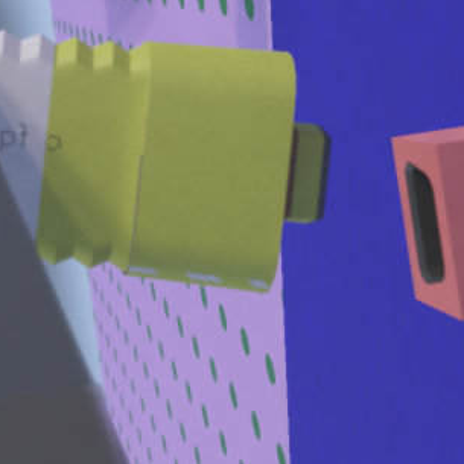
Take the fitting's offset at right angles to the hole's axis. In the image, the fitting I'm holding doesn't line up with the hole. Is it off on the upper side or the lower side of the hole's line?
upper
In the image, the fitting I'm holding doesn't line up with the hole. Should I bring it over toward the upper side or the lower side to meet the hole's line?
lower
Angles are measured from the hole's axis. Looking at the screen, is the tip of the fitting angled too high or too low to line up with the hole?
Too low
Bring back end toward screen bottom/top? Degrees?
Toward screen bottom, 15°
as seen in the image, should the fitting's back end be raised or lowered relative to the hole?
it should be lowered.
